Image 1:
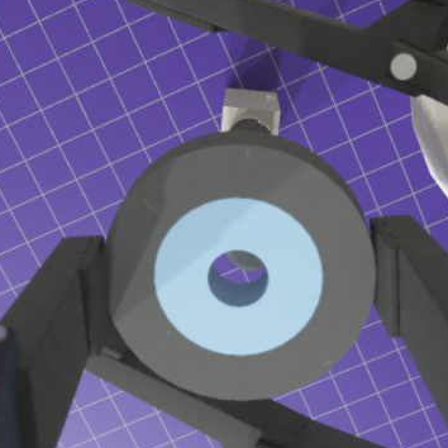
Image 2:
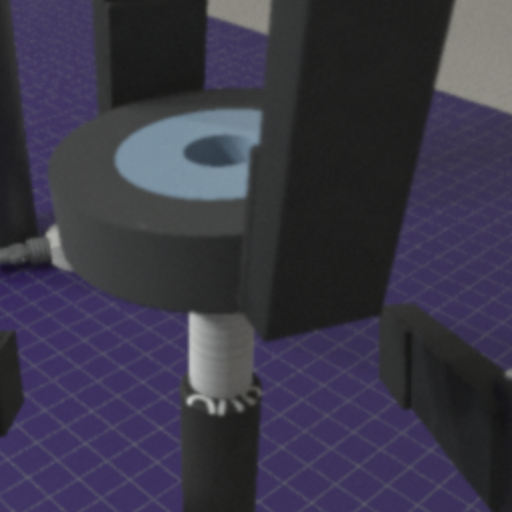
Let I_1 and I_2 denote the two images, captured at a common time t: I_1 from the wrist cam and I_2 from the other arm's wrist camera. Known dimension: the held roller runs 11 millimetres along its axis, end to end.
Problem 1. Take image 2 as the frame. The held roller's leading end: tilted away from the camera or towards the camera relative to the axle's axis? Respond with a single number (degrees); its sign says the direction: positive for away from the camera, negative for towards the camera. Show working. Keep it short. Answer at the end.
Leading end at [225, 225]
10 mm back along its center line: [222, 157]
If it were straight, that would be at [226, 157]
The difference has a component of 0.6 px away from the camera
At about 3.35 px/mm, that's 0.6 / 3.35 = 0.2 mm
Its back end leans asin(0.2 / 10) = 1° that way, so its leading end points towards the camera
Answer: -1

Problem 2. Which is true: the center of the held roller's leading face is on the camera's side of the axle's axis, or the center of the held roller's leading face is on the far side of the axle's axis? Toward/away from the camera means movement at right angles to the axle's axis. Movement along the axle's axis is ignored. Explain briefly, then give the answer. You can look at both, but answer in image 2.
Image 2: leading end at [225, 225], axle at [222, 285]
Image 1: leading end at [240, 256], axle at [251, 248]
Let g be the gap along the axis, d the offset away from image 2's camera, and s the offset to the right in image 2
s ≈ 0.3 mm
In image 2 it looks 8.2 mm out along the axis: 0.84 g + 0.55 d = 8.2
In image 1 it looks -1.8 mm across the axis (right is positive): -0.93 d + 0.38 s = -1.8
Solving: g = 8.4 mm, d = 2.1 mm
Answer: far side
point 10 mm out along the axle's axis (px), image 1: [251, 264]
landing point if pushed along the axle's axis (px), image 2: [224, 277]
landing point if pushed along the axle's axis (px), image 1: [241, 242]

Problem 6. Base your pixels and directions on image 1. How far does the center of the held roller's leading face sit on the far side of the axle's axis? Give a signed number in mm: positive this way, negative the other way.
-1.0

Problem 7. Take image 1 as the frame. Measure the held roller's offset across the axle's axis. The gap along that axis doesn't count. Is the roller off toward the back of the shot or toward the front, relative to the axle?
Toward the front

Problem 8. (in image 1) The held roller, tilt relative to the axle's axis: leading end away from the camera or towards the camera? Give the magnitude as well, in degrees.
3 degrees towards

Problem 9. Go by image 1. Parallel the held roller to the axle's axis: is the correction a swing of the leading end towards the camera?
no
